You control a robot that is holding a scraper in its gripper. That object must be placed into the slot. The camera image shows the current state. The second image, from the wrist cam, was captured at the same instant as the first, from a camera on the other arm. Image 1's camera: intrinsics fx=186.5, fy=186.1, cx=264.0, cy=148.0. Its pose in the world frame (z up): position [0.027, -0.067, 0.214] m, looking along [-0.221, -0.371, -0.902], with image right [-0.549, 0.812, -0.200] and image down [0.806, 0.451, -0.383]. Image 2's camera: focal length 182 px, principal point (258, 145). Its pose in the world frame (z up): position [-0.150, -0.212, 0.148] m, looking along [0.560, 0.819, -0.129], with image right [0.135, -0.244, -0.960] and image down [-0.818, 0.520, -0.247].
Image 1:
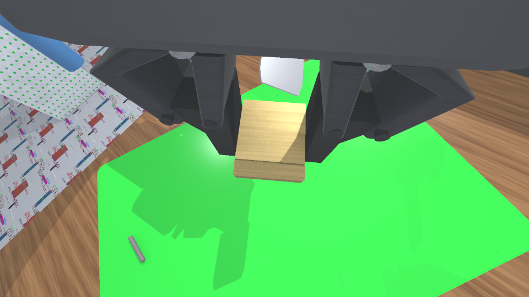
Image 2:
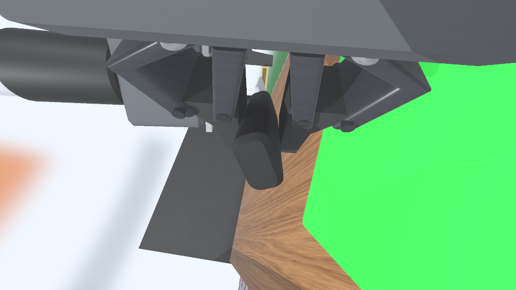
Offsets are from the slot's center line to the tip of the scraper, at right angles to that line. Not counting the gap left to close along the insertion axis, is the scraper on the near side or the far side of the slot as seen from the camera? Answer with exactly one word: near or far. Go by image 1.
far
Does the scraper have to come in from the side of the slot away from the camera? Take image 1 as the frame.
Yes
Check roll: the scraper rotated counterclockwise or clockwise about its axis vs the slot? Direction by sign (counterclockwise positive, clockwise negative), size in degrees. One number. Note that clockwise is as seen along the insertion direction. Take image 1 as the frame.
24
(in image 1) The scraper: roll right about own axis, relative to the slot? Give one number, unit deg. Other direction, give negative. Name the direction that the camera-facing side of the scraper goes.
24
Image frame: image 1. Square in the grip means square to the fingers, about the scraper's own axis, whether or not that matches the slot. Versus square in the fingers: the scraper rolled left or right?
right
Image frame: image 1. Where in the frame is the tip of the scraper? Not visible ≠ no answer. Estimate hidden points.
(280, 89)
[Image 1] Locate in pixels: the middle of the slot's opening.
(274, 104)
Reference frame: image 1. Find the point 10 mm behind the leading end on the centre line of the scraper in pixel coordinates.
(281, 74)
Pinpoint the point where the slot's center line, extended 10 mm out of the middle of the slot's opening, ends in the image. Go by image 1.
(275, 88)
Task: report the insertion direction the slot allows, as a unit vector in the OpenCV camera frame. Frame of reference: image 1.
[-0.09, 0.94, -0.33]
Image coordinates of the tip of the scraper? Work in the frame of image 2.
(265, 91)
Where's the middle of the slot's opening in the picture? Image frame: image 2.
(263, 85)
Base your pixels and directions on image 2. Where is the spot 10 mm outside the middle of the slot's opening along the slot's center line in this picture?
(263, 87)
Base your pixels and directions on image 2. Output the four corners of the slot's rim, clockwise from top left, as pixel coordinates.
(263, 68), (266, 68), (263, 100), (260, 100)
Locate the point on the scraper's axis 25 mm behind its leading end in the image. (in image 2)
(265, 98)
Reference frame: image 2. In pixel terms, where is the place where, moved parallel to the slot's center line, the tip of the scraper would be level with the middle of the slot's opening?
(265, 88)
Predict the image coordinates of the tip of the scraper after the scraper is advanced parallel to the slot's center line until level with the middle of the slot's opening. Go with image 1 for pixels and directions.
(279, 108)
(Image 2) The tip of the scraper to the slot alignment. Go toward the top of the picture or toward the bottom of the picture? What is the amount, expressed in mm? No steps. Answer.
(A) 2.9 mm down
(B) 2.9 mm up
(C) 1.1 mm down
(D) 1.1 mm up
B
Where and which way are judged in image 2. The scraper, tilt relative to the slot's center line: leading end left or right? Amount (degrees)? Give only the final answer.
1° right
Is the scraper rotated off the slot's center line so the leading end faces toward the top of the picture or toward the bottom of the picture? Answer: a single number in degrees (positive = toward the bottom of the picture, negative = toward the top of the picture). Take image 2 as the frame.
-1
